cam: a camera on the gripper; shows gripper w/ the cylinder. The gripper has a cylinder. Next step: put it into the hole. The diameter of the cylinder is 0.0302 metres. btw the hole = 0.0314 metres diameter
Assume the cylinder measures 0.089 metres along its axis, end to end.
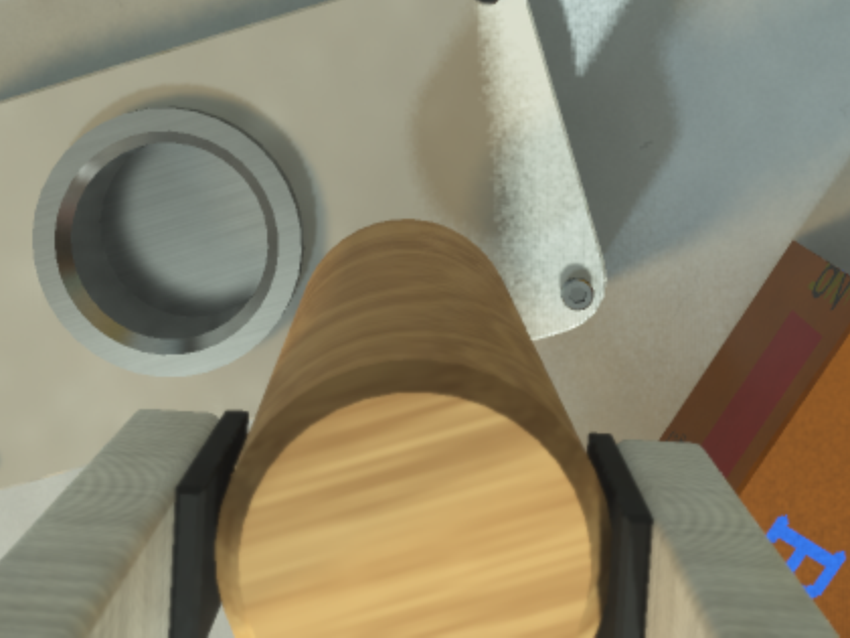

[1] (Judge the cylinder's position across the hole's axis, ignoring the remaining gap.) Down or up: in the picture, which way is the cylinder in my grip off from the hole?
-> down

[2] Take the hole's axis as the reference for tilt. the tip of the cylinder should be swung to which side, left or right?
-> right

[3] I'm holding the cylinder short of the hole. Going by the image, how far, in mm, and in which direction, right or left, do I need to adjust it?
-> 38 mm, left
